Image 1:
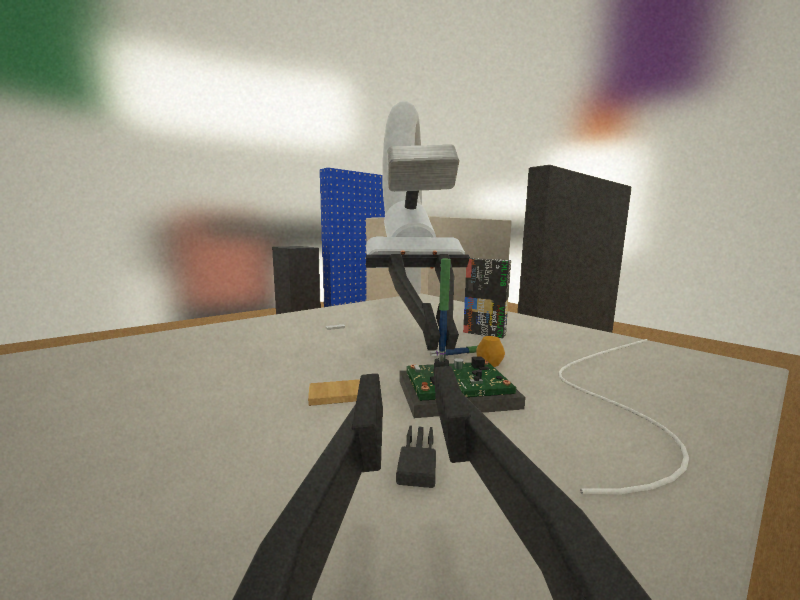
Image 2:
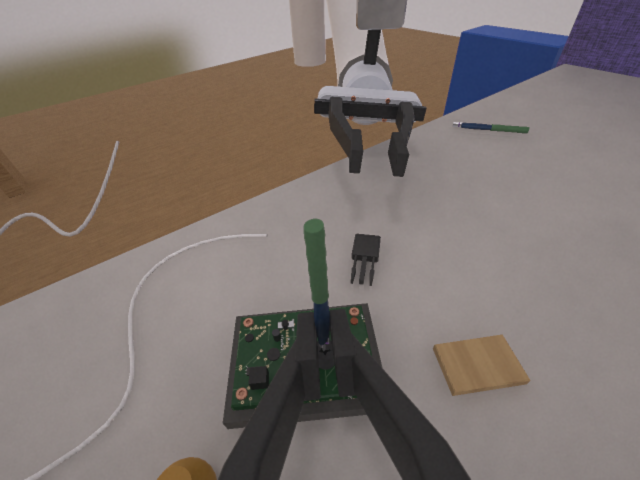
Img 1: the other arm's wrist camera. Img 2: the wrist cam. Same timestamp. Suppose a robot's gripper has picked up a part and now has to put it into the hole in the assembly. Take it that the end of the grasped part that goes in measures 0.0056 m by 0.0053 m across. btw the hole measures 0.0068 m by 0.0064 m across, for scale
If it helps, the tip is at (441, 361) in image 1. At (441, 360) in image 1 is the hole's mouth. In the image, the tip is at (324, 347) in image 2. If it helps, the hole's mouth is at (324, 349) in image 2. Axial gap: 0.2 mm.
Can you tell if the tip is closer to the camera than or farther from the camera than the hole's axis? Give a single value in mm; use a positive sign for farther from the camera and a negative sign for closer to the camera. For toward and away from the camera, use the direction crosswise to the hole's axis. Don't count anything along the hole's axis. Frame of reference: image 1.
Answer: -1
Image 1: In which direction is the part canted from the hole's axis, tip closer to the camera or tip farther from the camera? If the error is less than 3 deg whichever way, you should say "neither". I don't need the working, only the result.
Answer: neither
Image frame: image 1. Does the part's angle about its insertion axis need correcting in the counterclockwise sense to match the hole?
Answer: Yes.
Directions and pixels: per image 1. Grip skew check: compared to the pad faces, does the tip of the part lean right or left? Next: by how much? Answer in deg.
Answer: 0 deg
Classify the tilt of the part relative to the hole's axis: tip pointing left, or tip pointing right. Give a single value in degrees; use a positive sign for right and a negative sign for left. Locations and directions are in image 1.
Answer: 0
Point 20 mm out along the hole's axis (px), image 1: (442, 337)
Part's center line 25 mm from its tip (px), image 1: (442, 332)
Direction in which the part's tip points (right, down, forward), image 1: [-0.01, 0.98, 0.21]
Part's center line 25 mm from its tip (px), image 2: (322, 320)
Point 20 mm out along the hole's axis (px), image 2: (322, 329)
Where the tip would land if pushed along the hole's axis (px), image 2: (324, 347)
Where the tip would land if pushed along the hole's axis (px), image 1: (441, 361)
